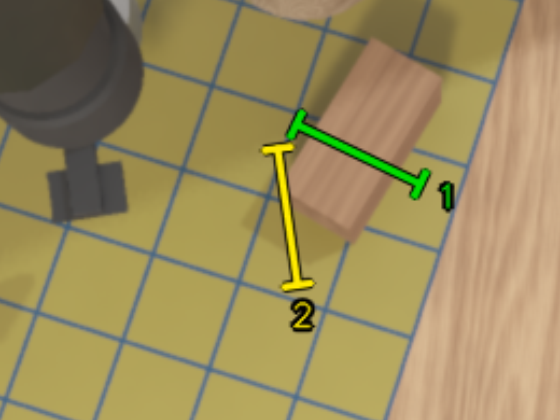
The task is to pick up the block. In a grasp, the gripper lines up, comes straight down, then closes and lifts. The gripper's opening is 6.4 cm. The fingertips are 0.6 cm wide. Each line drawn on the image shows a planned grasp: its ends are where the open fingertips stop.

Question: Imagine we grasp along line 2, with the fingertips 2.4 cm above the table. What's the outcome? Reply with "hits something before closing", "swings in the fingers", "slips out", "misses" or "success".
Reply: slips out
